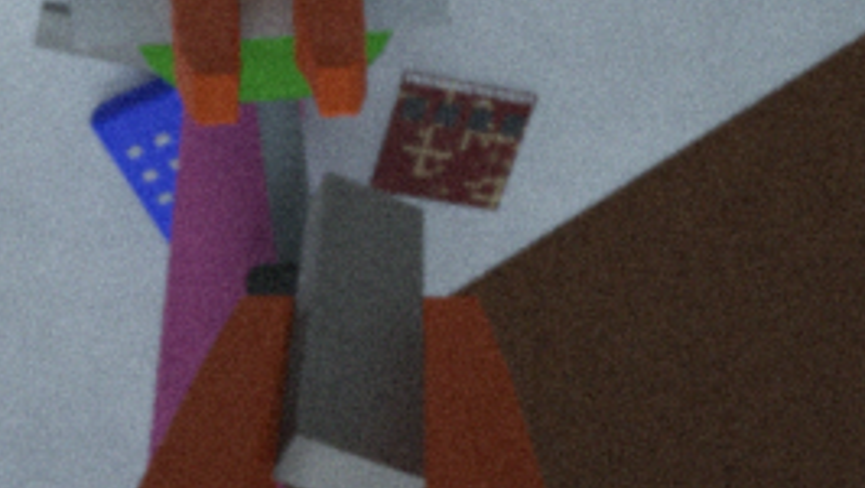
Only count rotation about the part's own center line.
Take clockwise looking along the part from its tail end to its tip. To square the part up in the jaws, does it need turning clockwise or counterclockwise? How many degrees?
Counterclockwise, 25 degrees
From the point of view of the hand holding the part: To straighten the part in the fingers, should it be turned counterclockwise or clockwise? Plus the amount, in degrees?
Counterclockwise, 25 degrees
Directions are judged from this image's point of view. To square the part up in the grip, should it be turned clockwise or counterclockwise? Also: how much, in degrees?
Counterclockwise, 25 degrees
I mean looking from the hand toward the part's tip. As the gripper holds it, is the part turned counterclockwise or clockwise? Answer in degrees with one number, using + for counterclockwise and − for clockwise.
-25
